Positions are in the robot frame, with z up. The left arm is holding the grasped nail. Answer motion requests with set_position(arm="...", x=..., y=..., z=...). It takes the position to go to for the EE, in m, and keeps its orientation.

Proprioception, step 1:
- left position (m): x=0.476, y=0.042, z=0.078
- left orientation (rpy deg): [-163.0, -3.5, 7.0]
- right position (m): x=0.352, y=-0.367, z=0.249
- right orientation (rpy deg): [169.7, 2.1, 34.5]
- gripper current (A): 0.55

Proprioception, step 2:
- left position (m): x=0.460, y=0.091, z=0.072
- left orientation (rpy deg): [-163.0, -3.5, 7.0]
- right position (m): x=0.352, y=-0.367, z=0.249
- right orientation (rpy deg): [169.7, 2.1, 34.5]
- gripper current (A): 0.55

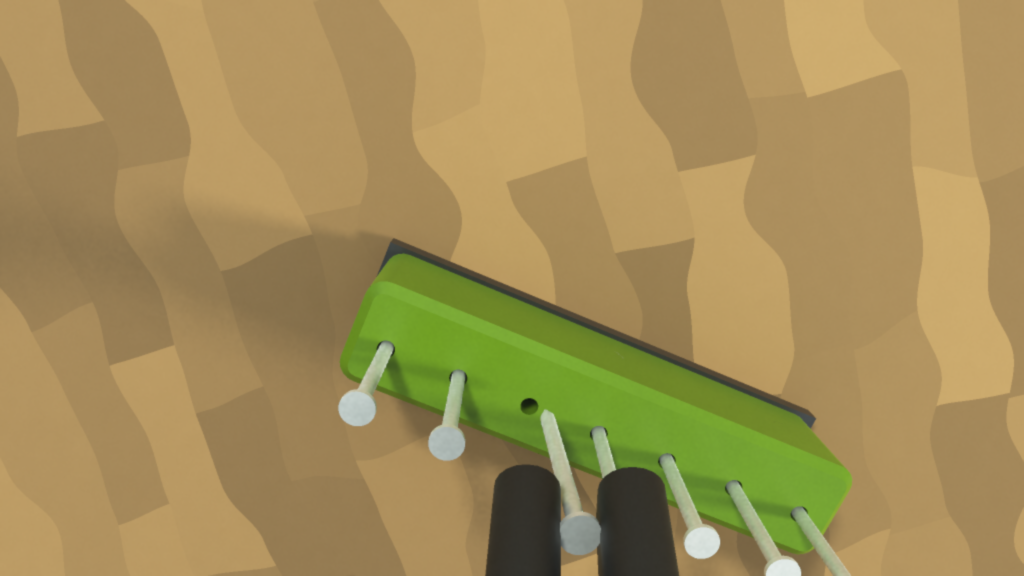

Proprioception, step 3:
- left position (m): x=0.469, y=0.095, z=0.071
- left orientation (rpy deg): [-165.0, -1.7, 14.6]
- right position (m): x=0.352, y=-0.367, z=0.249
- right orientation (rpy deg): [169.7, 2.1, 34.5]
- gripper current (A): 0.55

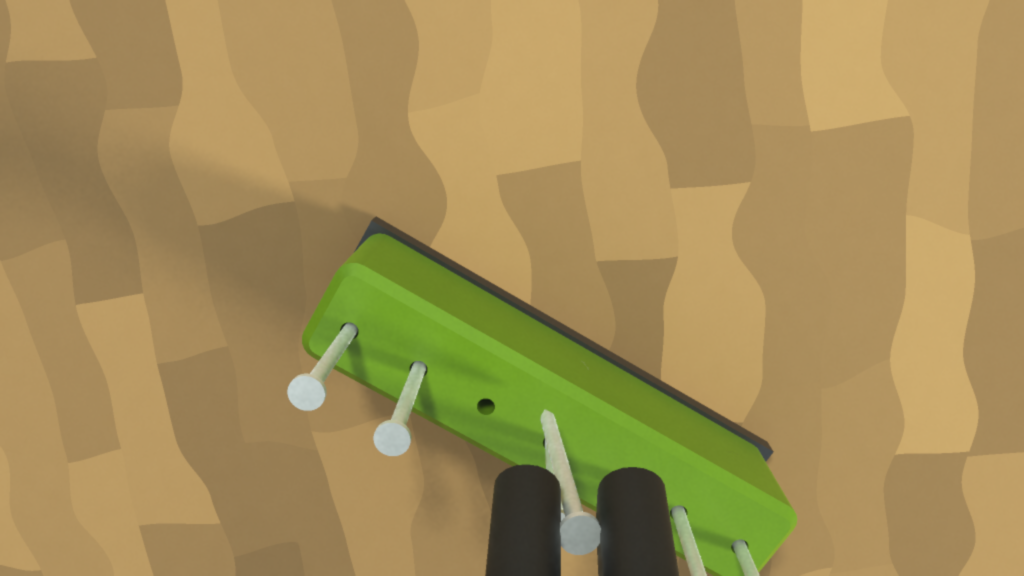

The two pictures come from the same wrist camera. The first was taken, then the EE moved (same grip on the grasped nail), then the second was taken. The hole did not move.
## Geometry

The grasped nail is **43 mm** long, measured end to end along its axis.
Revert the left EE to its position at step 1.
set_position(arm="left", x=0.476, y=0.042, z=0.078)
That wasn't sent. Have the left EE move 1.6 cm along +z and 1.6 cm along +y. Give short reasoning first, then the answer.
Now at x=0.469, y=0.095, z=0.071
Move by x=0.000, y=0.016, z=0.016
x: 0.469 + 0.000 = 0.469
y: 0.095 + 0.016 = 0.111
z: 0.071 + 0.016 = 0.087
Answer: set_position(arm="left", x=0.469, y=0.111, z=0.087)
